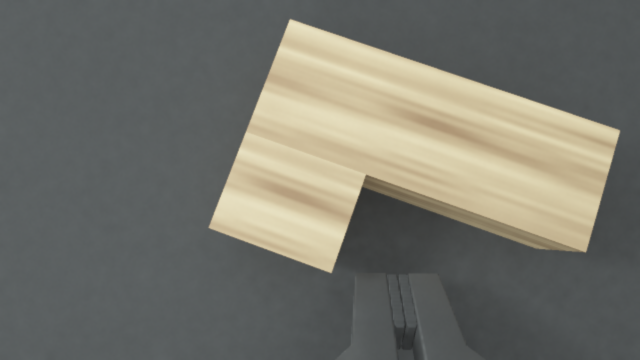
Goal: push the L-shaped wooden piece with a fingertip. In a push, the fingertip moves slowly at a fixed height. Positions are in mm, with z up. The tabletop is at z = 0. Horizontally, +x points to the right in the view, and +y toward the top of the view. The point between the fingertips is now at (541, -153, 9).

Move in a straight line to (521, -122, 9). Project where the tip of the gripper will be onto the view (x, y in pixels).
(316, 163)

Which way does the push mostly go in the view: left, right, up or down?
up

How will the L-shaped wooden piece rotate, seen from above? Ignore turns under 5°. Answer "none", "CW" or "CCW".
CW
